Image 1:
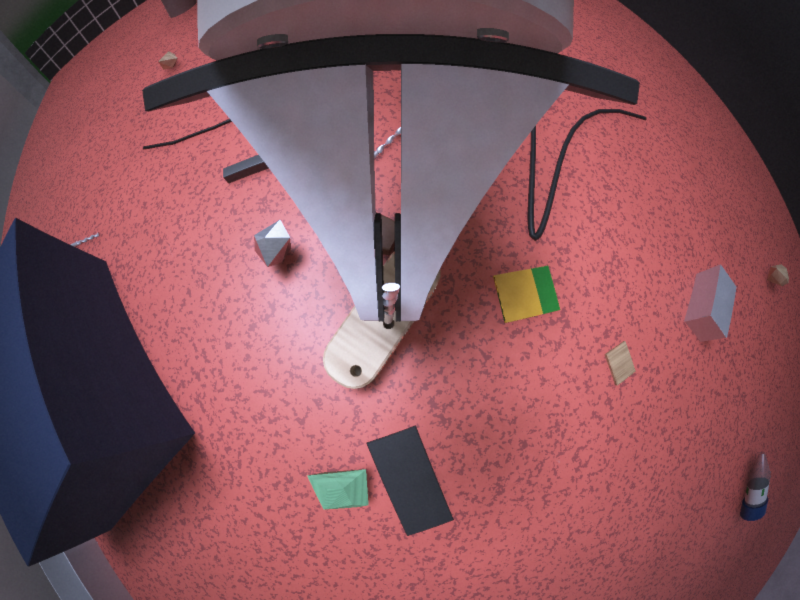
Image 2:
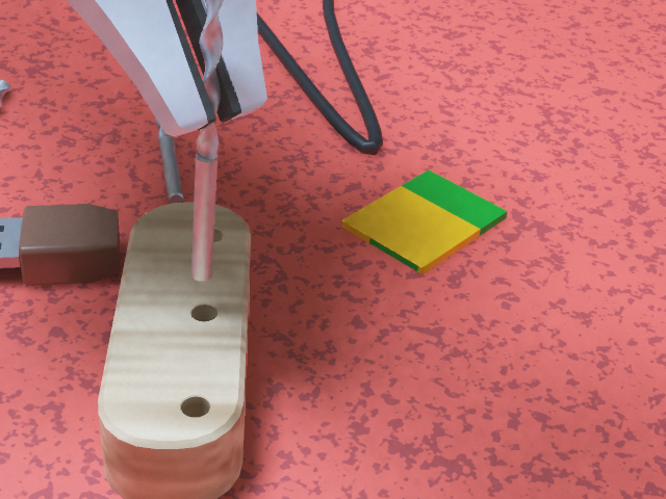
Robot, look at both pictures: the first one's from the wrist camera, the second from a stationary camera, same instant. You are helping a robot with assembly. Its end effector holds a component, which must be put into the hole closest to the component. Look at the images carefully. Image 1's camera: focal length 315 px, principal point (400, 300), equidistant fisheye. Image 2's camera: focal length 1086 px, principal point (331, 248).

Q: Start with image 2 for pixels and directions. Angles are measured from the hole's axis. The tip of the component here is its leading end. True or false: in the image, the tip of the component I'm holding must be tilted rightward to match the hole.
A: True
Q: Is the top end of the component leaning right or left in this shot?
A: Right.
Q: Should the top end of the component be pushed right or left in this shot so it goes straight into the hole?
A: Left.
